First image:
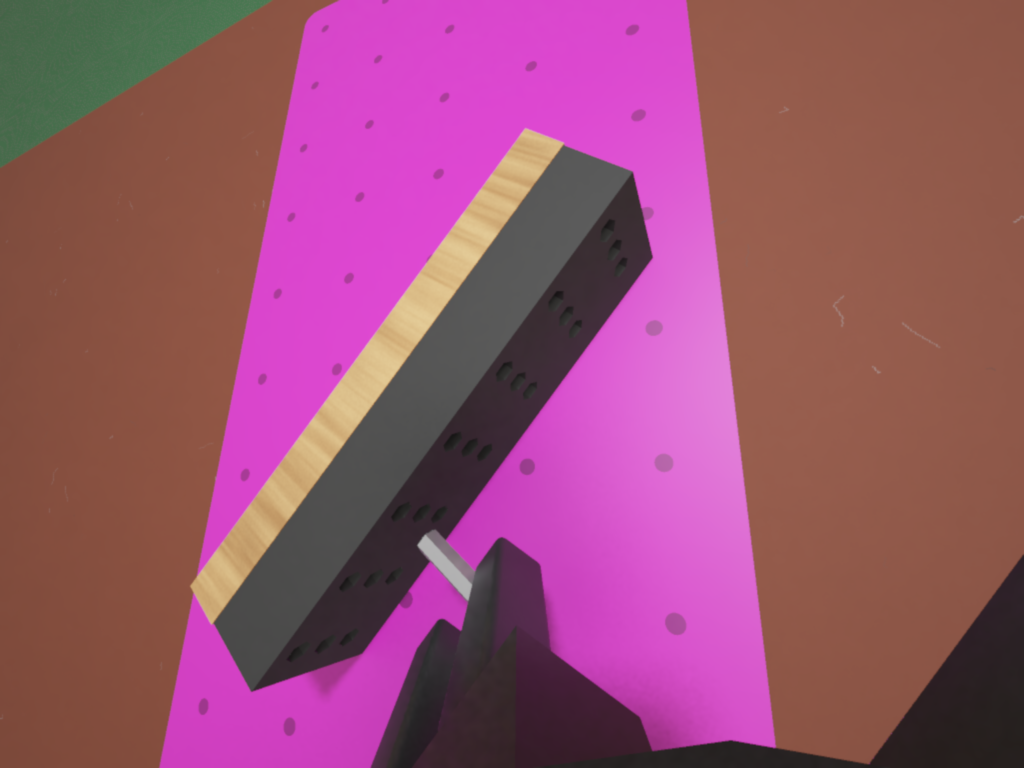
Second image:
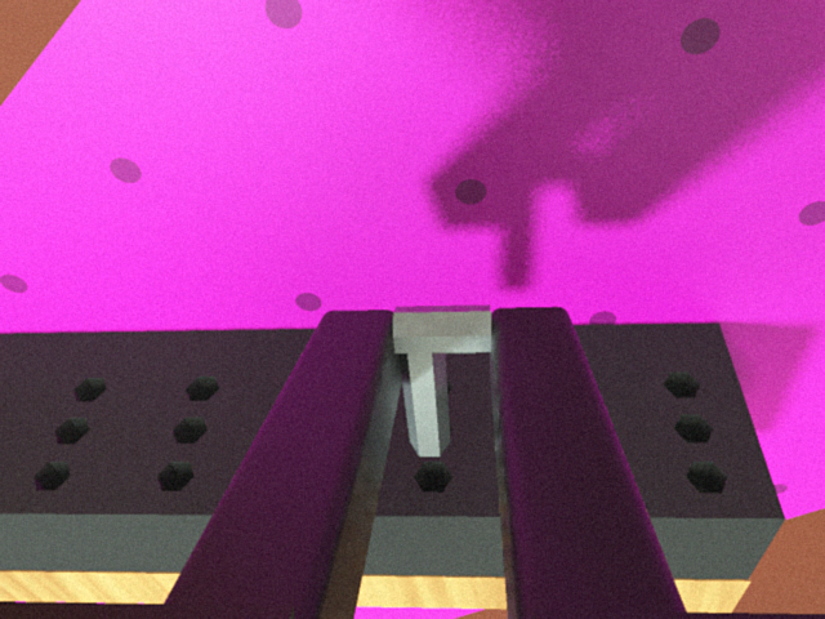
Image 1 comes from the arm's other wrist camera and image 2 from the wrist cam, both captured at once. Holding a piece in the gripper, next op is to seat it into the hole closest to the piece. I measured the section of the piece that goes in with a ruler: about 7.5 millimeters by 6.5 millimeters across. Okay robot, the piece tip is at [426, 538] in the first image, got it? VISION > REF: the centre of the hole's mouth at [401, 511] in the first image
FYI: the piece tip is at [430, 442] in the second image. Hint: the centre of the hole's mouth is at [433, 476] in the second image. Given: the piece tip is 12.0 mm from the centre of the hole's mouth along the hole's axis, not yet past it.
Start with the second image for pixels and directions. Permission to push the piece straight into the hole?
Yes. It's lined up and straight, so guide it straight in.
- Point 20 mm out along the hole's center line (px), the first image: [444, 558]
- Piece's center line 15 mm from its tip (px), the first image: [460, 575]
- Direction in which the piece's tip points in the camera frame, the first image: [-0.71, -0.52, 0.47]
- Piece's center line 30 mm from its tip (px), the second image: [420, 334]
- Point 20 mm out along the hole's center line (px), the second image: [427, 417]
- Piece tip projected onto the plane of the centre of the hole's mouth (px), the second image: [433, 476]
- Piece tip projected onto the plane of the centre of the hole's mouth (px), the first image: [401, 511]
